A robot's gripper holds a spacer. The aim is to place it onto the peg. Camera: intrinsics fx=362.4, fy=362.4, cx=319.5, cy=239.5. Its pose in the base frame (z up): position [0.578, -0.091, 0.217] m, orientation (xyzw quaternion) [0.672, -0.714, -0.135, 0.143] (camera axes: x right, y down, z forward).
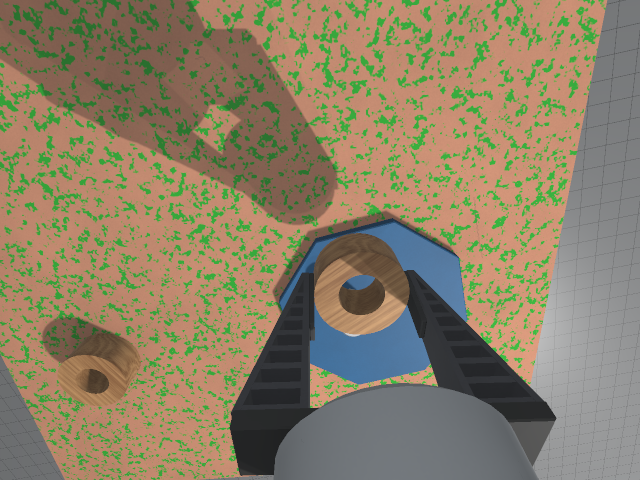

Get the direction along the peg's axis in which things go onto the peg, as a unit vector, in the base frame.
[0.00, 0.00, -1.00]
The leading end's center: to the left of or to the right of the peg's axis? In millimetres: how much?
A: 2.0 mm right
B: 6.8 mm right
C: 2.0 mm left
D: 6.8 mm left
B
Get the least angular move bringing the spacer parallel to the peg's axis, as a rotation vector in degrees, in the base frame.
[0, 0, 0]
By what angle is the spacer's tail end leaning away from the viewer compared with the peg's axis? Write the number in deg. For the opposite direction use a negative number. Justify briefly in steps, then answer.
If it were straight, the spacer would be seen about 29° from end-on
It's seen about 29° from end-on
Its tail end leans 29 - 29 = 0°
Answer: 0
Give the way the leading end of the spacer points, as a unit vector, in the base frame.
[0.00, 0.00, -1.00]
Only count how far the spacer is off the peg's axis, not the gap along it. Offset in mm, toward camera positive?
37.1 mm
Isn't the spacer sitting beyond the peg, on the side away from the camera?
No
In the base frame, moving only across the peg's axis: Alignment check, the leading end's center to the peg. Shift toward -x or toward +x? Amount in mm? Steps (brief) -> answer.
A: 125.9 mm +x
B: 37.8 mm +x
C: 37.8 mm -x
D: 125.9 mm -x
Move to the right ≈ -6.8 mm, along [0.16, -0.99, 0.00]
Move away from the viewer ≈ 37.1 mm, along [-0.99, -0.16, 0.00]
x: -6.8 × 0.16 + 37.1 × -0.99 = -37.8 mm
Answer: C
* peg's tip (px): (354, 326)
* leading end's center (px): (356, 272)
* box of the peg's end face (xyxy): [342, 316, 365, 336]
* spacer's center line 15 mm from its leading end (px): (359, 287)
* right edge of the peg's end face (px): (365, 324)
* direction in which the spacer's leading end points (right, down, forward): [-0.03, -0.39, 0.92]
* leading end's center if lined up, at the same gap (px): (355, 335)
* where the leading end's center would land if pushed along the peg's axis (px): (354, 265)
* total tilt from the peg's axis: 0°
